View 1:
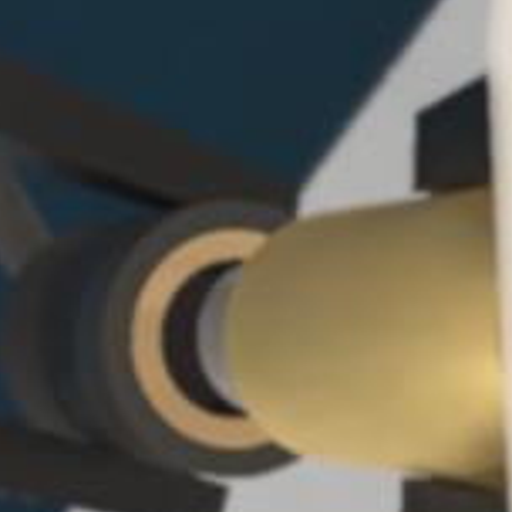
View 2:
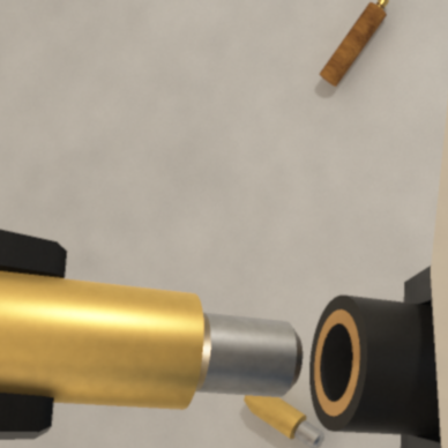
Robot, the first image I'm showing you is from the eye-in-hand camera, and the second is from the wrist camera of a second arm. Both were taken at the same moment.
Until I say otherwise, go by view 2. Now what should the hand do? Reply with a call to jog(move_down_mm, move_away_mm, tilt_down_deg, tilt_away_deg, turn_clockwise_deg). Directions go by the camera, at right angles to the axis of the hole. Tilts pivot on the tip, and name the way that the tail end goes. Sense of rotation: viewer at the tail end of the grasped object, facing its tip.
jog(-0.1, 0.1, 0, 0, 0)
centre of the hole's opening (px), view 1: [236, 338]
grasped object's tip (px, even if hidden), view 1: [265, 336]
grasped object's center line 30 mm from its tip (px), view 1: [450, 335]
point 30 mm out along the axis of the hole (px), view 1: [406, 338]
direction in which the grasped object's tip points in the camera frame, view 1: [-0.30, 0.10, 0.95]
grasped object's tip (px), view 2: [292, 359]
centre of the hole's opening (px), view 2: [336, 362]
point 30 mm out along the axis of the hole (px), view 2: [107, 343]
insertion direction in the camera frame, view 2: [0.92, 0.11, 0.38]
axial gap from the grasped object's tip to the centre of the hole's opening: 6.3 mm
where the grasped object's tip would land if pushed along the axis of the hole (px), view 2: [336, 363]
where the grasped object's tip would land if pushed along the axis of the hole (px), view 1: [235, 336]
